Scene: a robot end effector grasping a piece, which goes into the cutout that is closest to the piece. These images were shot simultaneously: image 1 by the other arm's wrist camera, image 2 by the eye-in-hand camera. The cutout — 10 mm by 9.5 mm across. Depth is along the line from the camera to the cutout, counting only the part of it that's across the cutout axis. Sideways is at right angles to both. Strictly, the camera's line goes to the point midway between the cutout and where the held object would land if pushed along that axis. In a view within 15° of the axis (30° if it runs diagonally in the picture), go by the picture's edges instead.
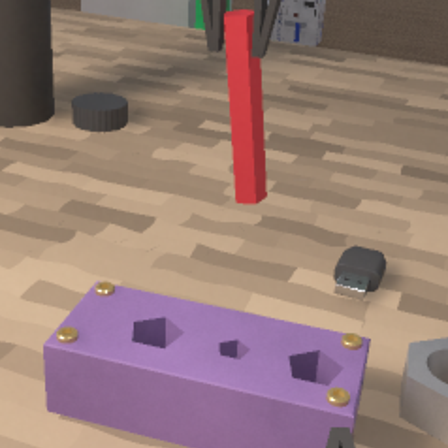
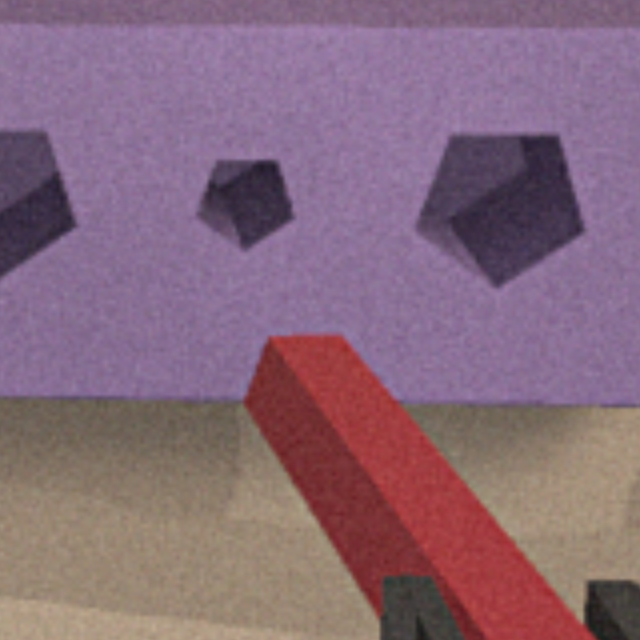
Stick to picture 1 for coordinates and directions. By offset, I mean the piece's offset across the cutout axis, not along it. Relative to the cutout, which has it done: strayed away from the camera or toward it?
toward
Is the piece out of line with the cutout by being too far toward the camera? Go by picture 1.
Yes
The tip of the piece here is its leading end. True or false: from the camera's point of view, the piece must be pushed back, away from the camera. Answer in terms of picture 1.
True
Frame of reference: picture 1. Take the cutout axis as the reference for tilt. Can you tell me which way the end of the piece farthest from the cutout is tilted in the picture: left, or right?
Left
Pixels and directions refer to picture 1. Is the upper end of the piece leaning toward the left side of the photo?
Yes
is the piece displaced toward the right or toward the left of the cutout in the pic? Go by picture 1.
toward the right
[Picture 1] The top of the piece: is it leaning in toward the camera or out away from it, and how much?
Out away from the camera, 1.6 degrees
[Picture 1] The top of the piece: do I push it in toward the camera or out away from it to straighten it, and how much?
In toward the camera, 1.6 degrees
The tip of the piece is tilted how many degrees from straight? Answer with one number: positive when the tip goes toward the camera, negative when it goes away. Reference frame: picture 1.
+1.6°
